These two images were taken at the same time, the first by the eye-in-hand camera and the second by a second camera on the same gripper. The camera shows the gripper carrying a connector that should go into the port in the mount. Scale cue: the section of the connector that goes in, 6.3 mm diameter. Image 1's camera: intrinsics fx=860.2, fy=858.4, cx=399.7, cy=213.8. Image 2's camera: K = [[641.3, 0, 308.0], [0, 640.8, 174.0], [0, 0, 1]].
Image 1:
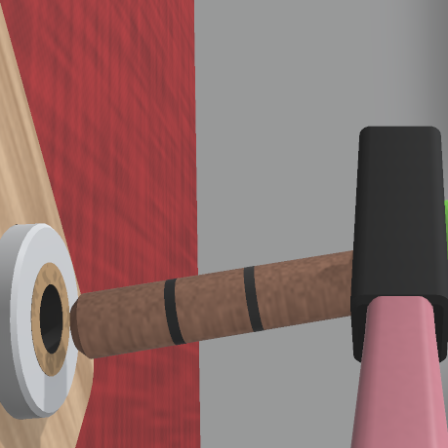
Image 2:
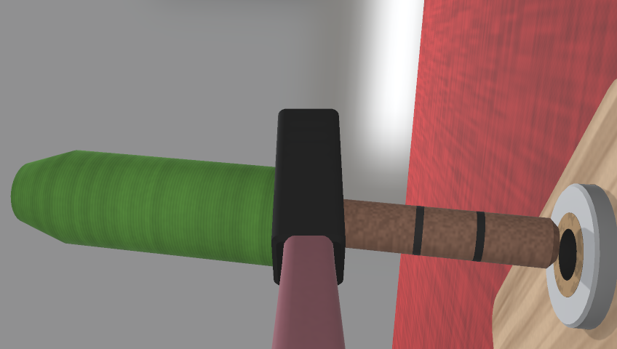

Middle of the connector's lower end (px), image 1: (77, 327)
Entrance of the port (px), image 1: (51, 318)
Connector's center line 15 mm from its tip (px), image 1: (234, 302)
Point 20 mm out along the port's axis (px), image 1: (265, 305)
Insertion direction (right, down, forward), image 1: [-1.00, 0.05, -0.07]
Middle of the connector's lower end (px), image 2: (555, 243)
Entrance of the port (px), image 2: (567, 254)
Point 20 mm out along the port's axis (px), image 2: (409, 242)
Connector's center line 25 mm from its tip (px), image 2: (356, 224)
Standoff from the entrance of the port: 2 mm
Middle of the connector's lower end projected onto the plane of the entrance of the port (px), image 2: (571, 245)
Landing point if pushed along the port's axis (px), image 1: (56, 329)

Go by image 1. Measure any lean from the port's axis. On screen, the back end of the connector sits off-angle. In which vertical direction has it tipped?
Up

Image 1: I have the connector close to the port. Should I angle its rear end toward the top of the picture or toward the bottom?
Bottom

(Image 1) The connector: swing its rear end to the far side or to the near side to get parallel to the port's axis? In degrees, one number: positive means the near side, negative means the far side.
0.4

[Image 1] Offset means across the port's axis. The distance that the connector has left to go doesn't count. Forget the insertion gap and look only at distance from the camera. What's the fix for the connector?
Move it toward the camera.

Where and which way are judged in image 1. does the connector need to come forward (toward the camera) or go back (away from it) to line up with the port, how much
forward, 1 mm

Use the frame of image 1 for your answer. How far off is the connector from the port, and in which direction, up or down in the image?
1 mm down

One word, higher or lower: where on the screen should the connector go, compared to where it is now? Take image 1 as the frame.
higher
